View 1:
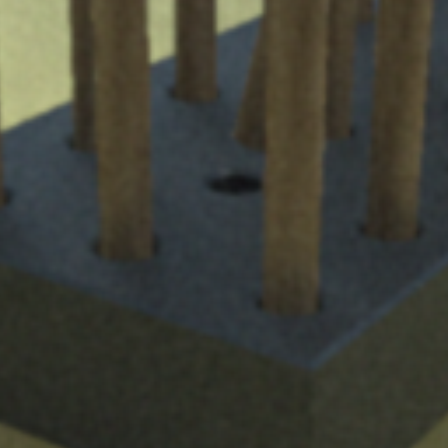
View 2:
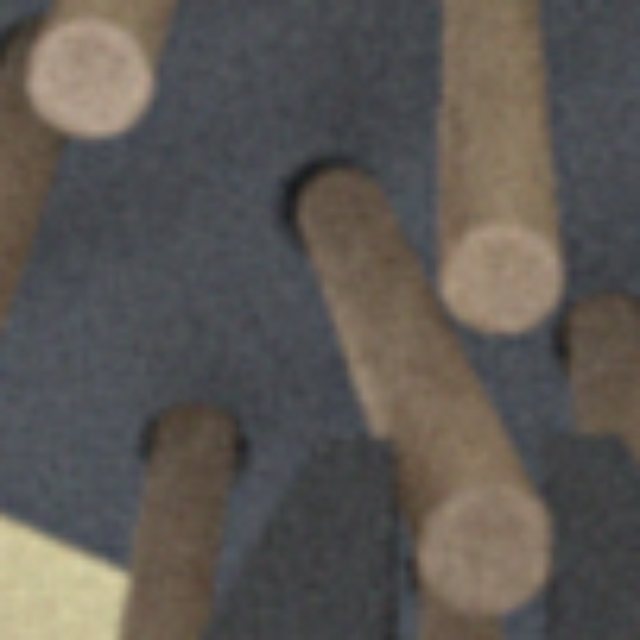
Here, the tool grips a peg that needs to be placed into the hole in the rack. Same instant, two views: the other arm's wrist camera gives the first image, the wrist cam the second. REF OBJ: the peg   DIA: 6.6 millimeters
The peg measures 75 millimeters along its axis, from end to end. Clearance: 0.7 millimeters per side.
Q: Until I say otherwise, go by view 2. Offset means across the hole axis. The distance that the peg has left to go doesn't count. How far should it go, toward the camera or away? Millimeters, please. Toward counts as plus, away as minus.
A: -3 mm
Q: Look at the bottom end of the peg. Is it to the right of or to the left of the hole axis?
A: right
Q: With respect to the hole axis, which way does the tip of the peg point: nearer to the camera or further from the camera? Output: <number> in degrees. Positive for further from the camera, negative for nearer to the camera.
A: 12.4
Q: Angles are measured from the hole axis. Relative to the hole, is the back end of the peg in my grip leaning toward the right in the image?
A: Yes
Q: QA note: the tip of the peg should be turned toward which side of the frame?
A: Right
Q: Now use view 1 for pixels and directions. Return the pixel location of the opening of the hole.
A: [236, 181]
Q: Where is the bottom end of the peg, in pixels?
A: [257, 139]
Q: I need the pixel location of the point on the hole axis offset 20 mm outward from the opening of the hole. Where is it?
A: [237, 44]
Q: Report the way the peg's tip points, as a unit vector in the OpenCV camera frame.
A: [-0.23, 0.80, 0.55]
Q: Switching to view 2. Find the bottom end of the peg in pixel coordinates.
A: [343, 211]
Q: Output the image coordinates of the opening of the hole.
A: [333, 209]
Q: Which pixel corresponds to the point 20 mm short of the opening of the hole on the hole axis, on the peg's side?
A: [322, 323]
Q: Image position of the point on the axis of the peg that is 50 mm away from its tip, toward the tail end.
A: [424, 402]
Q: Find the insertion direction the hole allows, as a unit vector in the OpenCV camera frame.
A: [0.00, -0.45, 0.89]
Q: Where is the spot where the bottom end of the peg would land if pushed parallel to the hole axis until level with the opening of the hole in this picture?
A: [346, 175]
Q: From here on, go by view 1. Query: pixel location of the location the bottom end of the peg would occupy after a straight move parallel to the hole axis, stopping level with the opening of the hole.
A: [256, 185]
